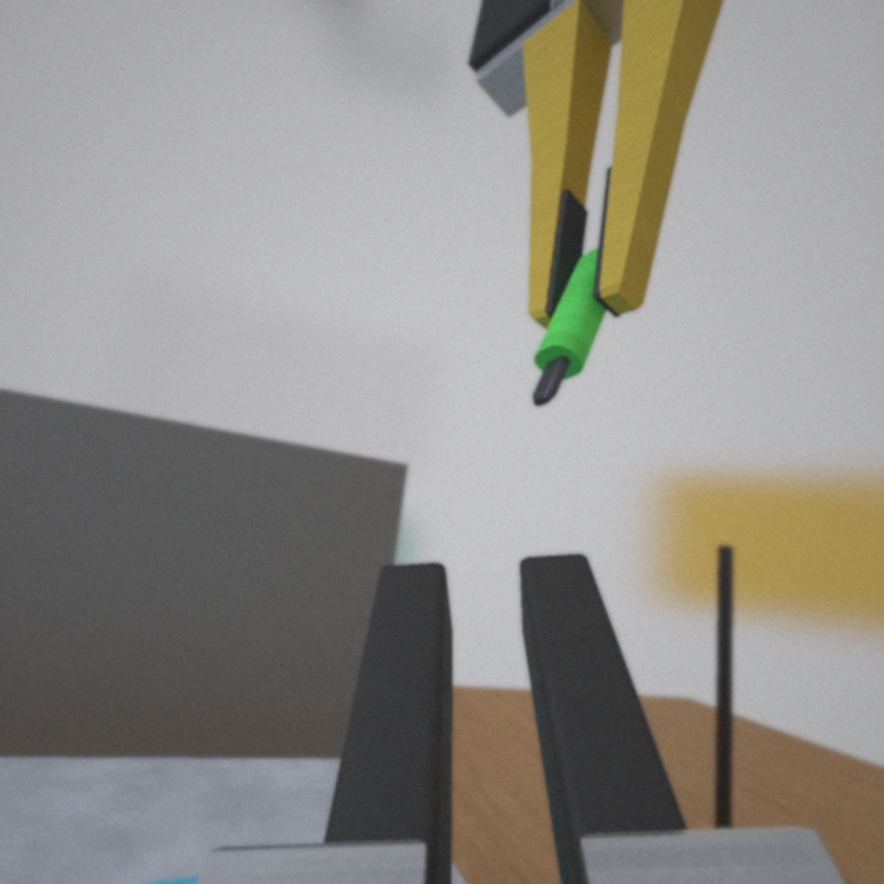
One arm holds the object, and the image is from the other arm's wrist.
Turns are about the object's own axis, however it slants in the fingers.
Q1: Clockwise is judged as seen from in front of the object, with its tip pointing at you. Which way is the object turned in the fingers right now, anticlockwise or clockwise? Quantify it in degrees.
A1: anticlockwise, 12 deg

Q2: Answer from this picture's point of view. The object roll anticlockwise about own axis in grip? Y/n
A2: yes

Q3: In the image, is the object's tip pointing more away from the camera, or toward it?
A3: toward

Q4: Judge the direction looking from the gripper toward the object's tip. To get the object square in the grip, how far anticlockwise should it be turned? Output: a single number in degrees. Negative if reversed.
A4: +12
